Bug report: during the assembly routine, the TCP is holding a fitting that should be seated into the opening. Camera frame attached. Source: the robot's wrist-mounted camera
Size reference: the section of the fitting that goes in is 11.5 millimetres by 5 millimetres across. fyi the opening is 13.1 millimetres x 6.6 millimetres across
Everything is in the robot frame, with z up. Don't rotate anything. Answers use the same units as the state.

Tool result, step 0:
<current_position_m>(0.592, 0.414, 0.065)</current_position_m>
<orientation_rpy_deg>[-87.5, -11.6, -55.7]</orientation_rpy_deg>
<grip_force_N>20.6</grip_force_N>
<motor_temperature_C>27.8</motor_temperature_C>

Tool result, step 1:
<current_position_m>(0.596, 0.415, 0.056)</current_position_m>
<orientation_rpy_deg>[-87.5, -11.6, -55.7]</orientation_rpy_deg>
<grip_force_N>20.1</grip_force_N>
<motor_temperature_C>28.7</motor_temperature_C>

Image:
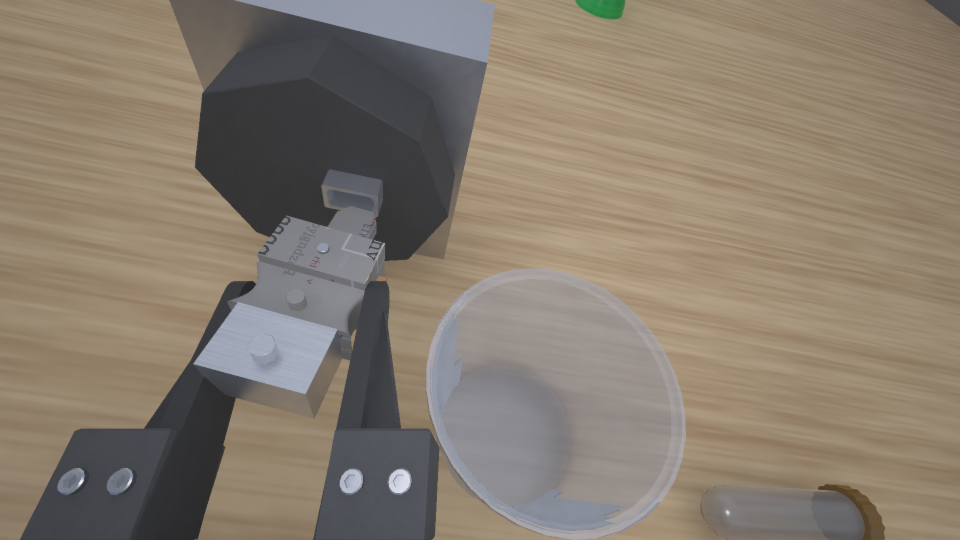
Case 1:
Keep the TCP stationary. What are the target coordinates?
(0.596, 0.415, 0.056)
